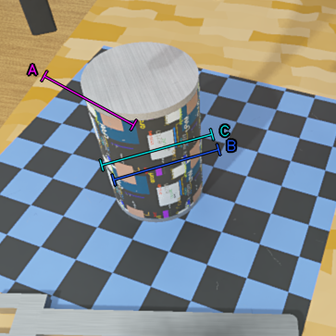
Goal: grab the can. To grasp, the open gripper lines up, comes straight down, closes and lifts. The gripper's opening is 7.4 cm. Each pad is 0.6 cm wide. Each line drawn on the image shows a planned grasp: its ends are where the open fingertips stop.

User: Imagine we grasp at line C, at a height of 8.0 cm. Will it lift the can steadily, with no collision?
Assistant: No
